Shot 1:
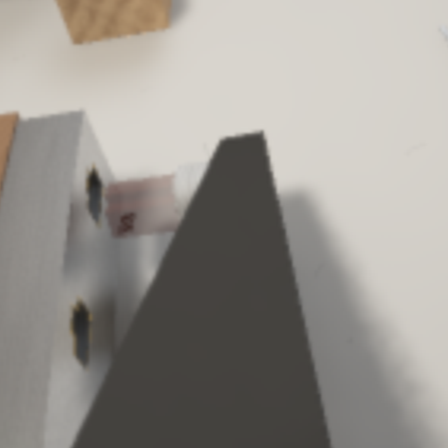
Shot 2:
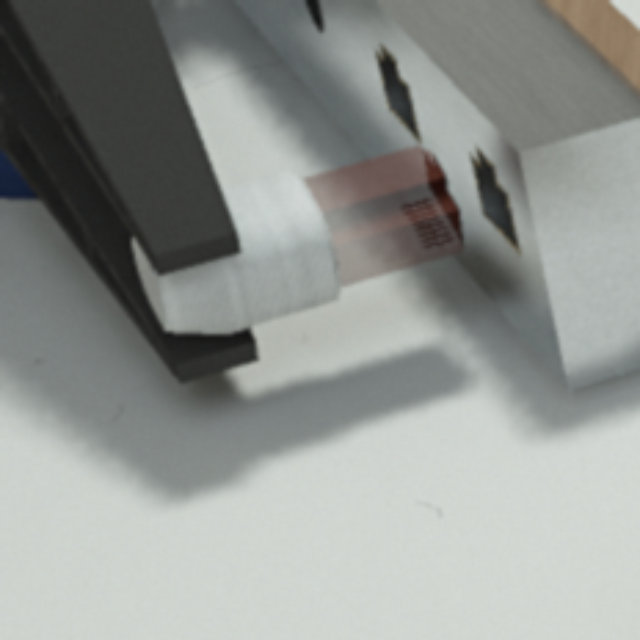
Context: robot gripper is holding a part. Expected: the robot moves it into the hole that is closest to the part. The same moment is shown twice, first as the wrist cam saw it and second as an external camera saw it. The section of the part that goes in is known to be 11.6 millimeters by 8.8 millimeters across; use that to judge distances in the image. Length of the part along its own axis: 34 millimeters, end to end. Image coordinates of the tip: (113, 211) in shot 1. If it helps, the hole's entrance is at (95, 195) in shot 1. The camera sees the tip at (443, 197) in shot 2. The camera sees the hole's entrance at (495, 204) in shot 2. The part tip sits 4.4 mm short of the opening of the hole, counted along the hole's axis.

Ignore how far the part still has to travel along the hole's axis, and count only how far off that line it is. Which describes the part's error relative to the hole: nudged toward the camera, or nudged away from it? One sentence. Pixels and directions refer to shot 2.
It's nudged away from the camera.

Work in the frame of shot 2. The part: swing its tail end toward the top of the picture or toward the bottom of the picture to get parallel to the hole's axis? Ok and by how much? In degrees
0 degrees

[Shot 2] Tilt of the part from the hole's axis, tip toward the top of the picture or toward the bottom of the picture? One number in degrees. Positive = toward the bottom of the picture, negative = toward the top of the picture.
0

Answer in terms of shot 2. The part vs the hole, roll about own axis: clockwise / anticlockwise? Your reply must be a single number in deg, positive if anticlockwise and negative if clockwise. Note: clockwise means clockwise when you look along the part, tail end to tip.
-19

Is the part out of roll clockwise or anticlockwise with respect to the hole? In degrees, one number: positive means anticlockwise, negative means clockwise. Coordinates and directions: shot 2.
-19

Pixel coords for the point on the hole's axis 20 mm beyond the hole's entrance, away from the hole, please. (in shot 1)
(184, 183)

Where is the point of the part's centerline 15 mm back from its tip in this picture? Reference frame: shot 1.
(181, 201)

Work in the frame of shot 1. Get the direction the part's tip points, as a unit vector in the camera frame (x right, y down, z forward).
[-0.98, 0.17, 0.05]

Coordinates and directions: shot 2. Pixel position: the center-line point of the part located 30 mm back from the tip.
(187, 272)

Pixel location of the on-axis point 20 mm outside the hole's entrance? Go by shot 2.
(326, 254)

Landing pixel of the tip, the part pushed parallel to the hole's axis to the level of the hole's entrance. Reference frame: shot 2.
(480, 186)

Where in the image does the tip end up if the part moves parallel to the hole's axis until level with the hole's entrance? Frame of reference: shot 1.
(93, 213)
